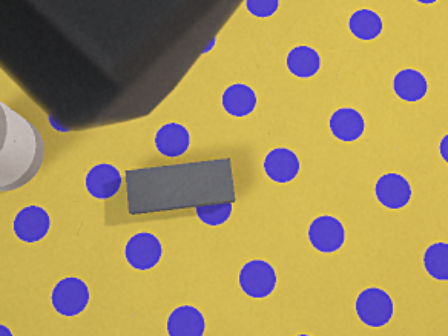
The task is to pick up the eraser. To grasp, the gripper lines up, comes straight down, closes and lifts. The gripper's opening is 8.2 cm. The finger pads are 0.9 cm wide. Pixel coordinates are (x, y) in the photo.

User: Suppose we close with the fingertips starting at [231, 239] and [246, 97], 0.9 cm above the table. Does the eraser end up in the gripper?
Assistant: No.
